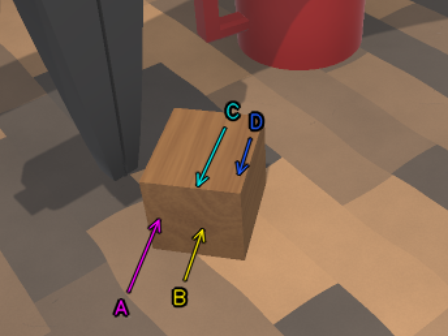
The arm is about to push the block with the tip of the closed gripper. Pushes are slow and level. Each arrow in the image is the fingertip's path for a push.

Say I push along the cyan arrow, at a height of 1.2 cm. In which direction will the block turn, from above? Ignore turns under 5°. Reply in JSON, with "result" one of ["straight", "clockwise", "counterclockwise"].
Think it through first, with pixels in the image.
The push goes from (224, 128) to (198, 185).
In the image, it goes mostly down.
The center of mass is at (208, 182). Projected to the push's height, it's at (210, 196).
The push's line passes left of the center of mass.
Pushing down, left of the center of mass, turns it counterclockwise.
Answer: {"result": "counterclockwise"}
